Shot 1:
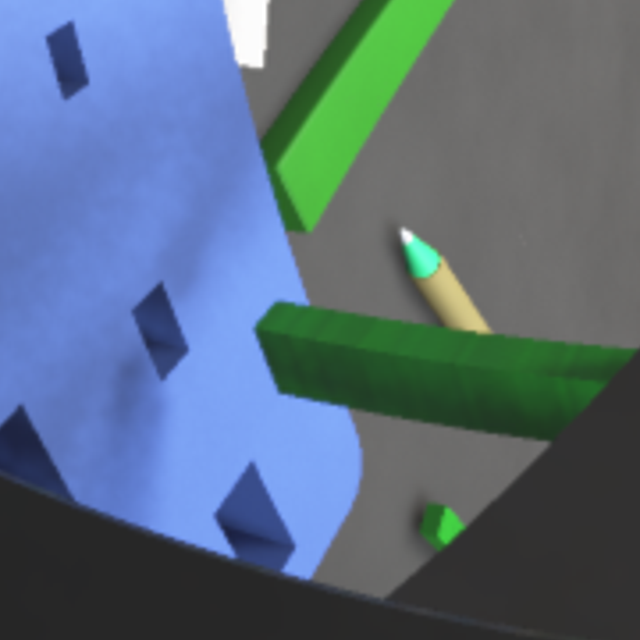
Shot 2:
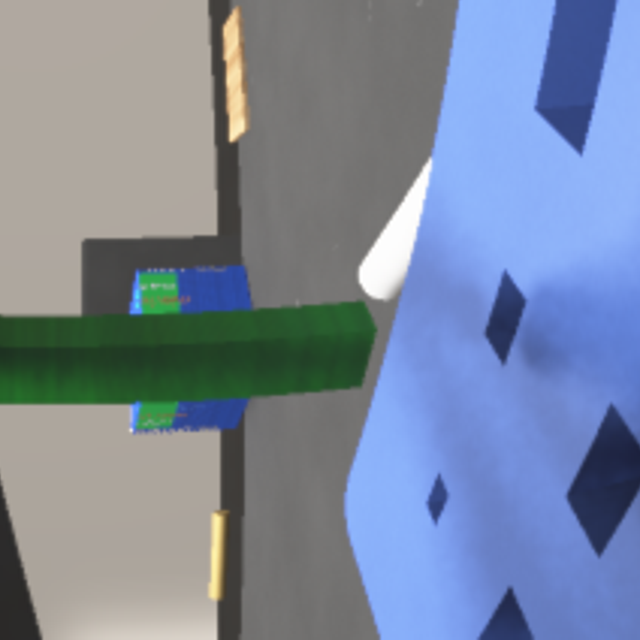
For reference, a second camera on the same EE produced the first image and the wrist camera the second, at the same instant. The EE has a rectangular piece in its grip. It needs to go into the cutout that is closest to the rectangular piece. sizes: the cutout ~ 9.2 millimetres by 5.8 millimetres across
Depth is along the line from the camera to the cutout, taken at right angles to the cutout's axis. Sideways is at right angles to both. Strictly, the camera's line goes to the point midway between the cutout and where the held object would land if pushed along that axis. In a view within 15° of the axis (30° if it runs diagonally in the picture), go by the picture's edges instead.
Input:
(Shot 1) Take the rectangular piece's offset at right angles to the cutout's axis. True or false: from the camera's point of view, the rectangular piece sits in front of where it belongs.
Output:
True

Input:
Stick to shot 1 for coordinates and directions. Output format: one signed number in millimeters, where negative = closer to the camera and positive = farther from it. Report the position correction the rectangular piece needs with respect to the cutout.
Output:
1

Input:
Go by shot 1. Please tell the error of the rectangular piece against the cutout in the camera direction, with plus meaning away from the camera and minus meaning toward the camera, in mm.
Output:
-1 mm

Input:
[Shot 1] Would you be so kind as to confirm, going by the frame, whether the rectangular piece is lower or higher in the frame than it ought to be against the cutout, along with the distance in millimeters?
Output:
Higher, 1 mm
